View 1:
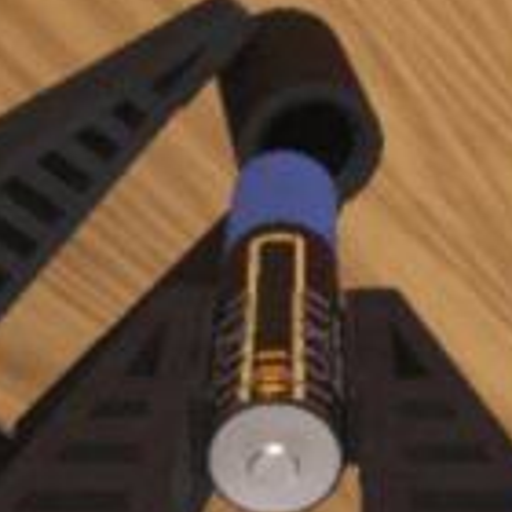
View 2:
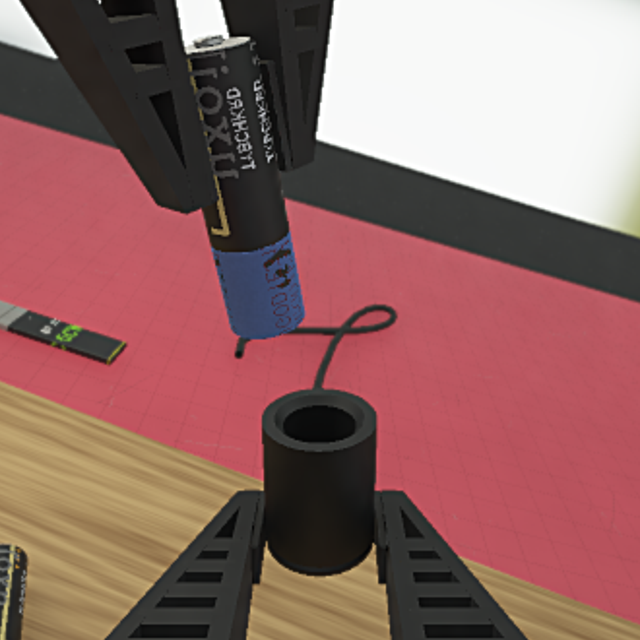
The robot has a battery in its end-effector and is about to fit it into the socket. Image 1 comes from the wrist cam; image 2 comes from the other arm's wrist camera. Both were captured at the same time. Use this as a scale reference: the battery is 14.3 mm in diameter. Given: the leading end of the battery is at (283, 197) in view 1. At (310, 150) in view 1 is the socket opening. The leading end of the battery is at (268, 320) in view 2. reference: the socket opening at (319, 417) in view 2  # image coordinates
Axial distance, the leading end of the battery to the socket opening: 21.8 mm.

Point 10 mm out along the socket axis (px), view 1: (322, 183)
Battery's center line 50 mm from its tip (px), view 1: (274, 460)
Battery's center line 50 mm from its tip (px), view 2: (209, 45)
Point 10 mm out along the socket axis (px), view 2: (319, 373)
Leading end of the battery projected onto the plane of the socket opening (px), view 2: (271, 421)
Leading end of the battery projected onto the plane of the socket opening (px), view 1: (260, 122)

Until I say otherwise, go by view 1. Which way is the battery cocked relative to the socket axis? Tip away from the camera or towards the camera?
Away

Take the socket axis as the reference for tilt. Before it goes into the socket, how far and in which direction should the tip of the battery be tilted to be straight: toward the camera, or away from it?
4° toward the camera

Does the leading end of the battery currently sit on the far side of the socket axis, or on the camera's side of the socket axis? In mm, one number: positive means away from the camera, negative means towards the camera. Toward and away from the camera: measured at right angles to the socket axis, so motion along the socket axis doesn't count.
-7.6

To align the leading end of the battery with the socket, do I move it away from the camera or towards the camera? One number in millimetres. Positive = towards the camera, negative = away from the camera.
-7.6

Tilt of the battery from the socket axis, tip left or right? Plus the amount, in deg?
Right, 9°

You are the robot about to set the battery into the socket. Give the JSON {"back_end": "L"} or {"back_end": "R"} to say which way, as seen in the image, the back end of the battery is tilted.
{"back_end": "L"}

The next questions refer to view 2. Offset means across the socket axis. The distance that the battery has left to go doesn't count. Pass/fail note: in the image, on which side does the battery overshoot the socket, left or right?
Left

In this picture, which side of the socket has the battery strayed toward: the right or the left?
It has strayed toward the left.
